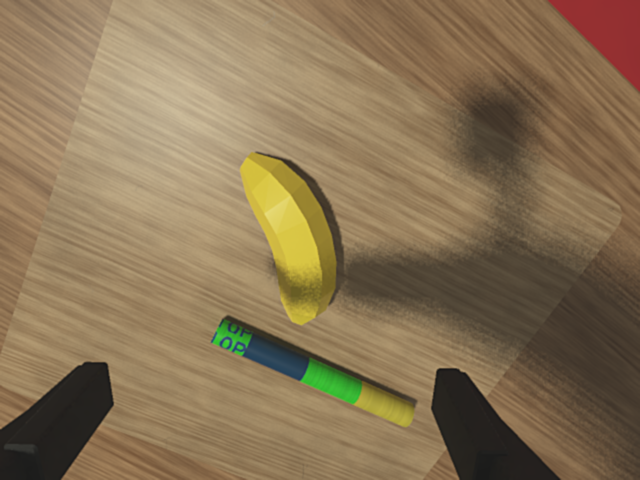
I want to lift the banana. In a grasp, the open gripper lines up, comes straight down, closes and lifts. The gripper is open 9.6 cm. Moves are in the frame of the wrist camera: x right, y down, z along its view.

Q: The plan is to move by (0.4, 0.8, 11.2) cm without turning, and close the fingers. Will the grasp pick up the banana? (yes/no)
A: no
